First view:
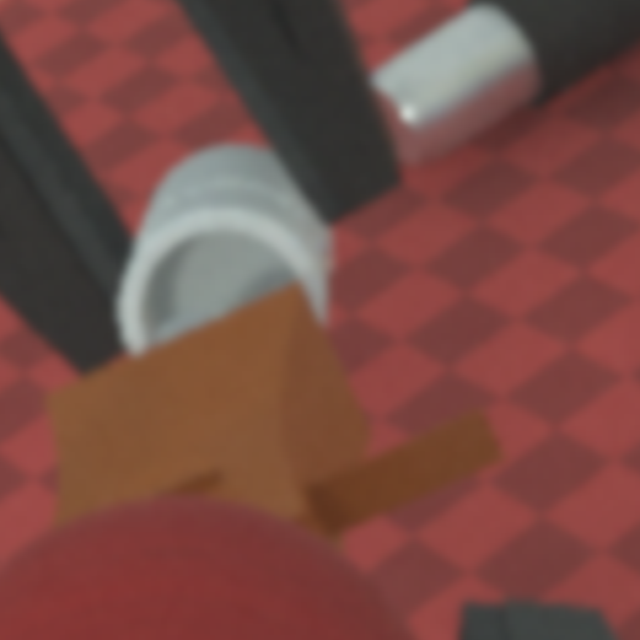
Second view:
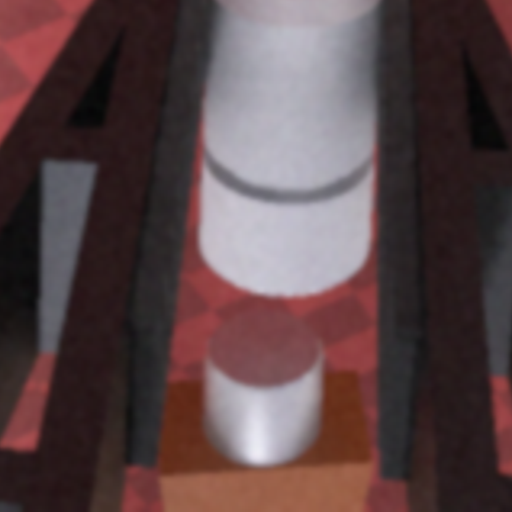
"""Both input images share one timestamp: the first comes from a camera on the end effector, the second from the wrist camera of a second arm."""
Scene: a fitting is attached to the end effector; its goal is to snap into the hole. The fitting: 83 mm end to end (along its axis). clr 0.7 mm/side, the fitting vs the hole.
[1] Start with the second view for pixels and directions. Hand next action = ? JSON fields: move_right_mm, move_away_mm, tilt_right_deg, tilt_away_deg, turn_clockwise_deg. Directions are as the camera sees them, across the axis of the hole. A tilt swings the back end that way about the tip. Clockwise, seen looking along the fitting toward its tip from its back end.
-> {"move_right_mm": 1.2, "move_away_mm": -1.5, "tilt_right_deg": -1, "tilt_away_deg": -2, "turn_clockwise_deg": 0}
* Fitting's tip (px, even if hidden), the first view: (211, 382)
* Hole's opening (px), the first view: (223, 312)
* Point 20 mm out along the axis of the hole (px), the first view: (207, 393)
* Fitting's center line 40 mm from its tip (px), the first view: (193, 609)
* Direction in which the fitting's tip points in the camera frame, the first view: [0.02, -0.04, 1.00]
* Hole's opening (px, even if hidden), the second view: (284, 244)
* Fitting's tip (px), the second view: (264, 347)
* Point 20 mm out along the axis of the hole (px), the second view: (274, 466)
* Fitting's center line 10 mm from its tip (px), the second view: (260, 453)
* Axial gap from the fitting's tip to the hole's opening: 10 mm
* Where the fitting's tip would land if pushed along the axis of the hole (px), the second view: (269, 232)
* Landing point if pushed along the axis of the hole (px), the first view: (219, 341)
